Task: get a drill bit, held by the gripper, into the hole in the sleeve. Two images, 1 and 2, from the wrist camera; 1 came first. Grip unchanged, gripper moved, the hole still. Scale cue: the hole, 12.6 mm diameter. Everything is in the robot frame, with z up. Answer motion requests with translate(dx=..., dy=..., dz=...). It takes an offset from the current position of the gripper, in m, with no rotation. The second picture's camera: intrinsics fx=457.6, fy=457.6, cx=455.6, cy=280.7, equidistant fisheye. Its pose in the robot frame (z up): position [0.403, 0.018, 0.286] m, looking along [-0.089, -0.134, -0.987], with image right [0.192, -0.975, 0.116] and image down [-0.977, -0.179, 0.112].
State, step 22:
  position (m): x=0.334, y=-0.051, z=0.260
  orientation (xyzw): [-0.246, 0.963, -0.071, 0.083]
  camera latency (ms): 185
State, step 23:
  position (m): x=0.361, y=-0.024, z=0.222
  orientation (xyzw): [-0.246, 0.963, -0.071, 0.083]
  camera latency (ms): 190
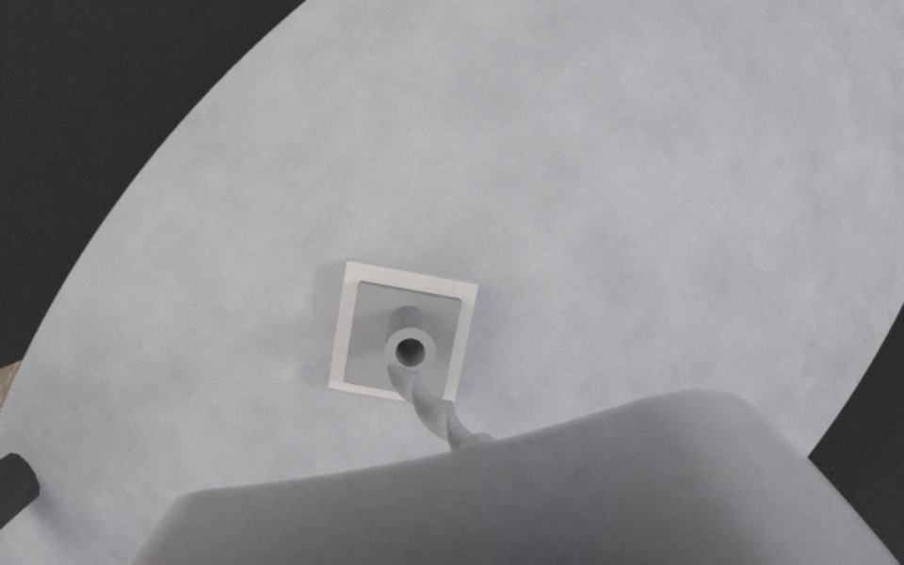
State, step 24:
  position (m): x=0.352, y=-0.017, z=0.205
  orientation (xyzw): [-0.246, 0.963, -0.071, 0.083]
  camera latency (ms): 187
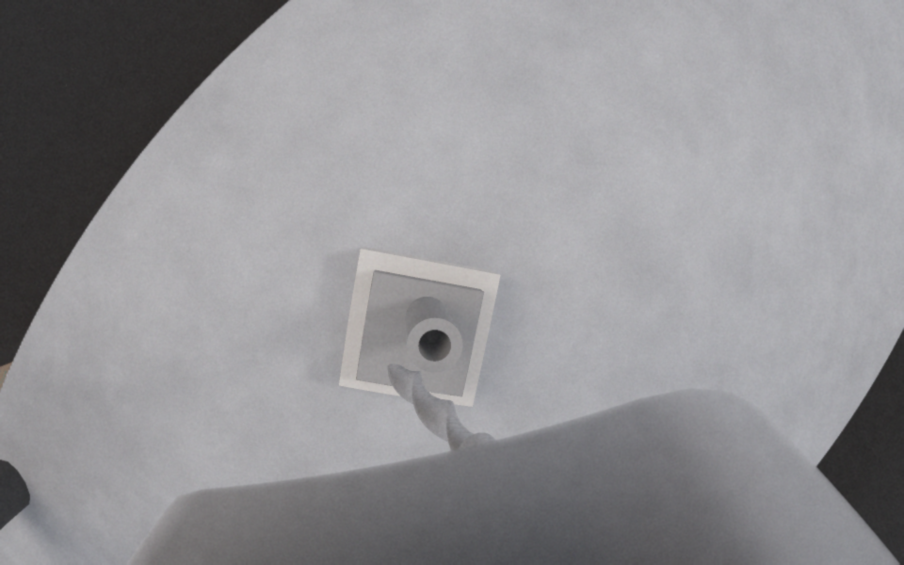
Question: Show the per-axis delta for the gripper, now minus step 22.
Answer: x=0.018, y=0.034, z=-0.055
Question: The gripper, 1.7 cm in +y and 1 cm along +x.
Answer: translate(dx=0.010, dy=0.017, dz=0.000)
